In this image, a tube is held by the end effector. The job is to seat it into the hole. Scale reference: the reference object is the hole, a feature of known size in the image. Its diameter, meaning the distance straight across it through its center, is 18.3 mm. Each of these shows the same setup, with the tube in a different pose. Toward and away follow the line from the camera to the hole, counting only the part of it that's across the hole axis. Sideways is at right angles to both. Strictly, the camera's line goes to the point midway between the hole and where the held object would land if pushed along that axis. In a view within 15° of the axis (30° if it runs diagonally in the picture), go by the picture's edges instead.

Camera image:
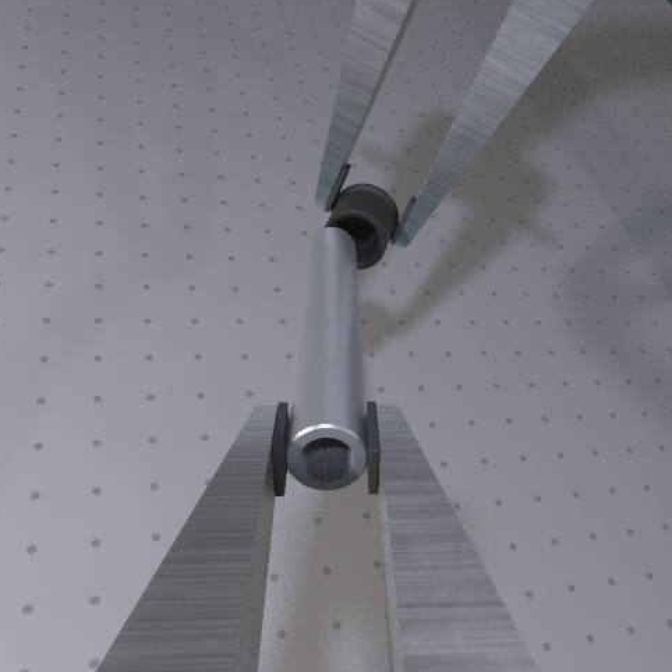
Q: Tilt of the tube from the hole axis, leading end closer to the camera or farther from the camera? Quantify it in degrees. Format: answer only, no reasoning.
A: 11° farther
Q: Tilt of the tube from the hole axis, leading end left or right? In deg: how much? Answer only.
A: 9° left

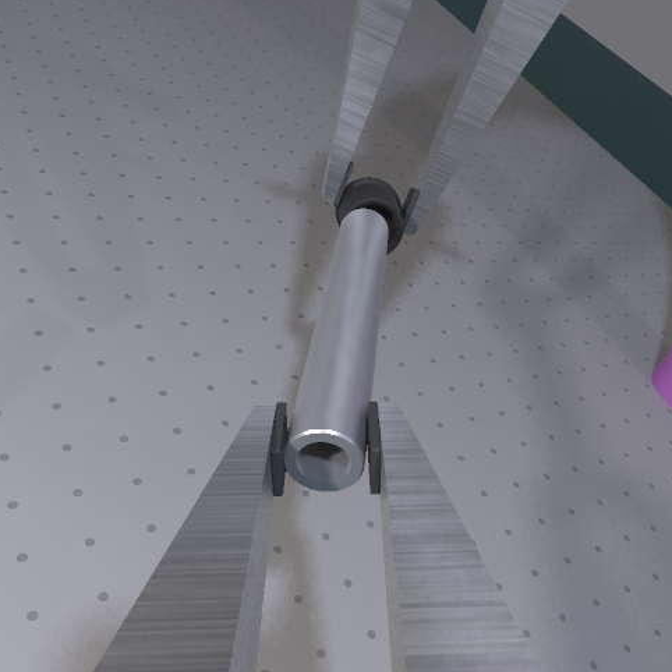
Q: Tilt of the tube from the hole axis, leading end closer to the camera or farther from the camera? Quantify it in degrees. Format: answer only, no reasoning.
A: 1° closer
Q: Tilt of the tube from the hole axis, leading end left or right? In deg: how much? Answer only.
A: 9° right

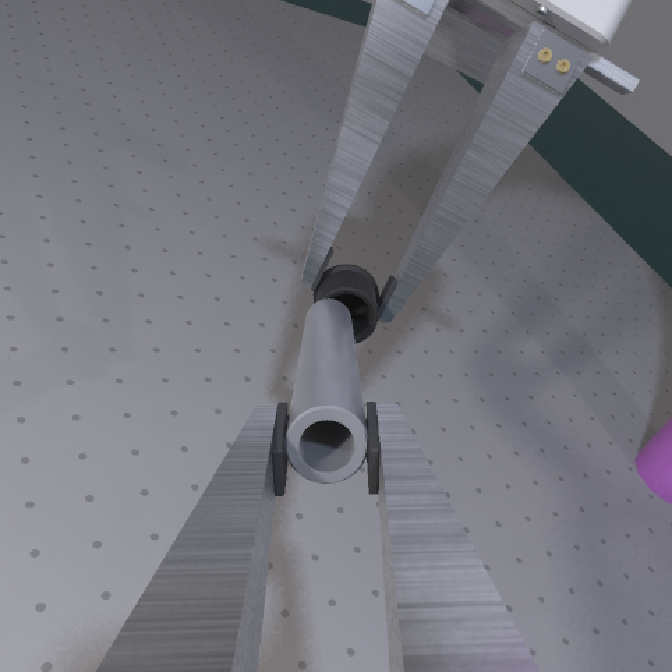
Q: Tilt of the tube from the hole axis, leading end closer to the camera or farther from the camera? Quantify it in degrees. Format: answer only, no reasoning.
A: 12° farther
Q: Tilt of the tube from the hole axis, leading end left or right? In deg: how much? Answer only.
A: 1° left

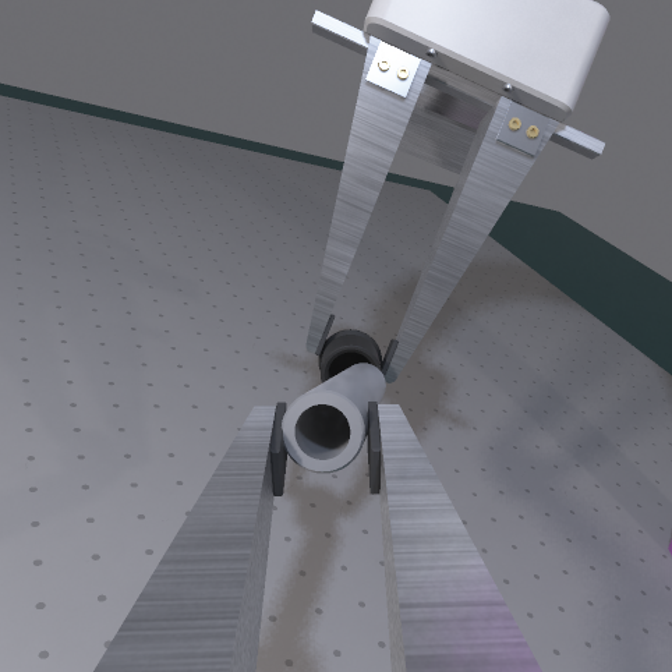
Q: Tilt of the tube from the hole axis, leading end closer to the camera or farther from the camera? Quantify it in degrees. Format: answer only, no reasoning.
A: 13° farther
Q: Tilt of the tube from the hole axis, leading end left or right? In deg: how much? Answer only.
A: 5° right

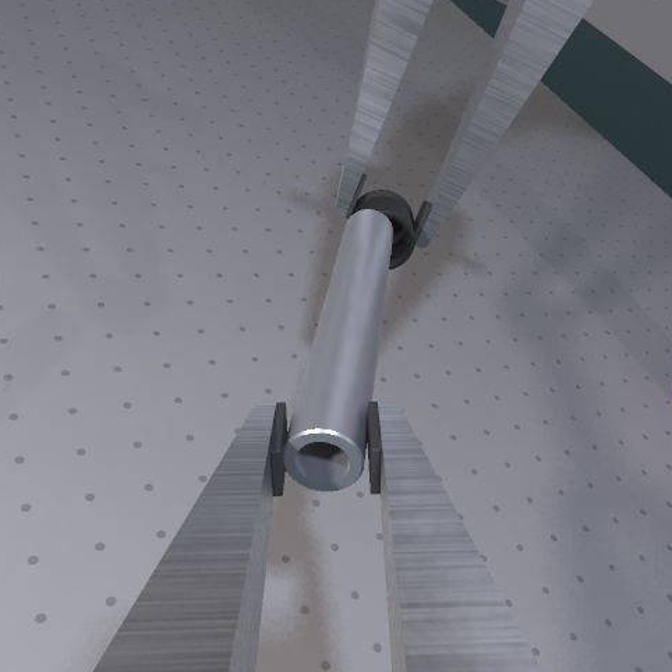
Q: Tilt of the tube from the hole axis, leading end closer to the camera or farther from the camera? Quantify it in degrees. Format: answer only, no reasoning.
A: 3° closer
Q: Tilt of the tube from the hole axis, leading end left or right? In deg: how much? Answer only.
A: 7° right

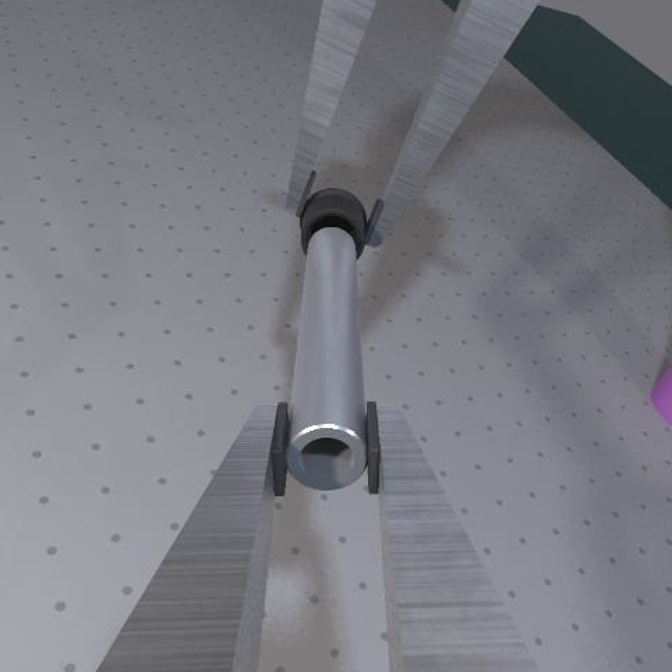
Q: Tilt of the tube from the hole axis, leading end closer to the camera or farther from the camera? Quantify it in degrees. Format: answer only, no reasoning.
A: 0°
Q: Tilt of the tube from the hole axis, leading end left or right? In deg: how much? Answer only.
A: 0°

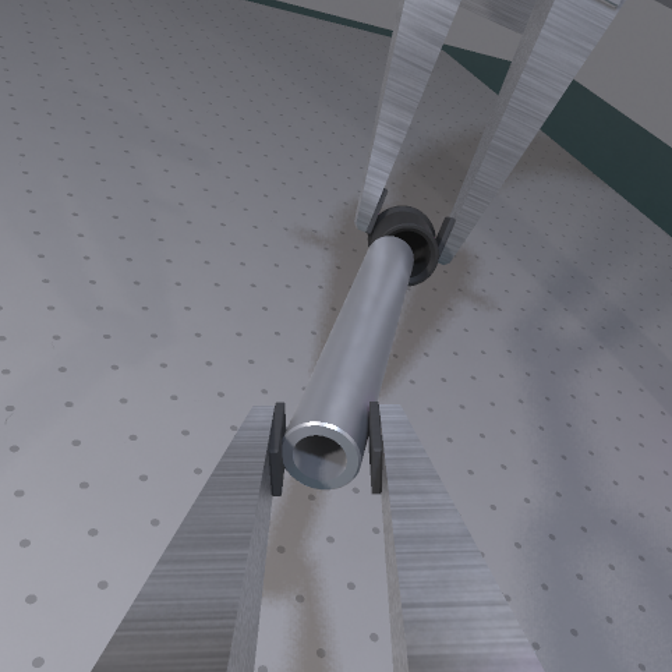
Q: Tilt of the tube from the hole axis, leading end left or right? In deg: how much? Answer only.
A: 11° right
